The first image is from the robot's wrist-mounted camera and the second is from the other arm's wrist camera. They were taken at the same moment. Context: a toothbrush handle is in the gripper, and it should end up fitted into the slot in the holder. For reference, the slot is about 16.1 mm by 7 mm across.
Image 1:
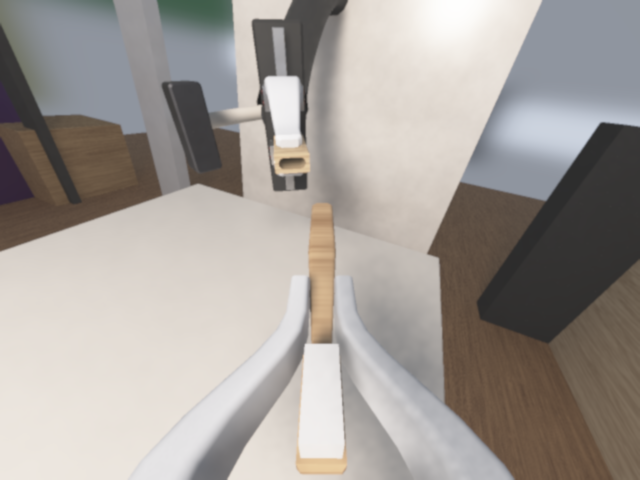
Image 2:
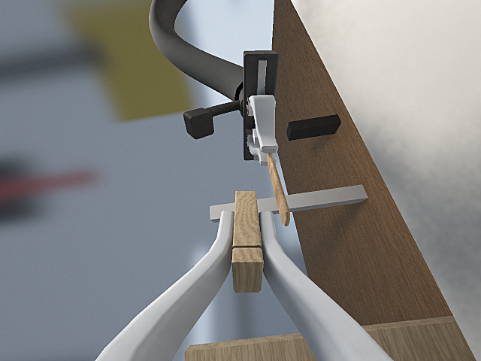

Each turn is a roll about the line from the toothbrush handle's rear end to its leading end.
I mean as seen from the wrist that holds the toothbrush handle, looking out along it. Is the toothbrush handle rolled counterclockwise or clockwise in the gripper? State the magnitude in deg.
0°
